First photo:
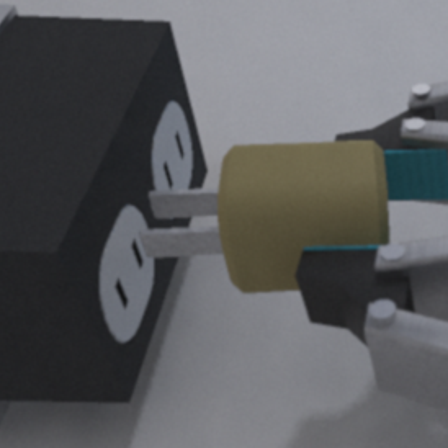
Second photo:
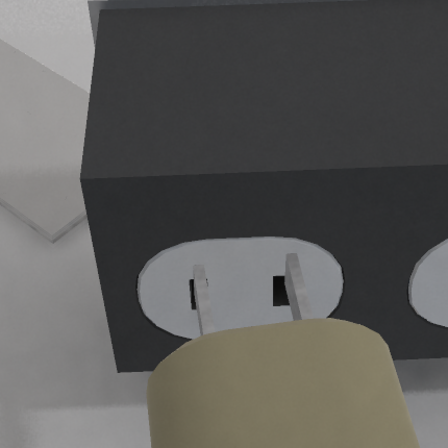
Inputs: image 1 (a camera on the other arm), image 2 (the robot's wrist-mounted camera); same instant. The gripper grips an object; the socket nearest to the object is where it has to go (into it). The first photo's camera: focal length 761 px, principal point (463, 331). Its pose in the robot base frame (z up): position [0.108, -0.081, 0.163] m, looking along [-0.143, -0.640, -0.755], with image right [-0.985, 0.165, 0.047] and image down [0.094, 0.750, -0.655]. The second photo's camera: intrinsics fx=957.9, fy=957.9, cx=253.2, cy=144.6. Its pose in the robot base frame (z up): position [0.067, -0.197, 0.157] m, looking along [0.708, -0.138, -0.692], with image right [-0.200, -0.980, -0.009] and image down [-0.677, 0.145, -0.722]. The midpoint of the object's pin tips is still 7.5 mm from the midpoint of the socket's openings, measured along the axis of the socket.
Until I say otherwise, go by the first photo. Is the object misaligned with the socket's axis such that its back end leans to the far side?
Yes

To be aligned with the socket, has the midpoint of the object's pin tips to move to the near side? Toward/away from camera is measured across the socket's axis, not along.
No

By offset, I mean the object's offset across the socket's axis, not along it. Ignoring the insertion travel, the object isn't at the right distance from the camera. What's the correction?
Move it farther from the camera.

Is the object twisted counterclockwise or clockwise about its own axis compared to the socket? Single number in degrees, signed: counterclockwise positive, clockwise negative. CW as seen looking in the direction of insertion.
-1

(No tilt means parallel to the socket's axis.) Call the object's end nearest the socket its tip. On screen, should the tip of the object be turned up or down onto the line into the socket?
up

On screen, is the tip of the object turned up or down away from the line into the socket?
down

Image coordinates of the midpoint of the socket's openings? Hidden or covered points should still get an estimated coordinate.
(129, 273)

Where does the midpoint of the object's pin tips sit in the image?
(147, 224)

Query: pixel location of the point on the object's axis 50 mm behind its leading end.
(385, 213)

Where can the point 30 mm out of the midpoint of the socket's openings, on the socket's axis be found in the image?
(264, 276)

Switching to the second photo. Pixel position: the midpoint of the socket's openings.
(240, 292)

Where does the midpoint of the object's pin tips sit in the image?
(244, 271)

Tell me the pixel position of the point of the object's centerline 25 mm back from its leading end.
(277, 435)

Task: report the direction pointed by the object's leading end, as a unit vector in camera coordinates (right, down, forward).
[-0.16, -0.68, 0.71]

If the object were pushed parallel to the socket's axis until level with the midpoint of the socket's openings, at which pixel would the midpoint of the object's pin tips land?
(242, 230)

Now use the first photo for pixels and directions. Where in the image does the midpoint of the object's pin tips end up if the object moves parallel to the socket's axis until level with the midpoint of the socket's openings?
(111, 223)

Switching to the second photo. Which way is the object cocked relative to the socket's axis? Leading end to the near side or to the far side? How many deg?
0°

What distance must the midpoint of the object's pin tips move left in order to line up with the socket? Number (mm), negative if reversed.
0.7

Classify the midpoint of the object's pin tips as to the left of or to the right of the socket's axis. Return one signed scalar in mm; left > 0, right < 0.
-0.7
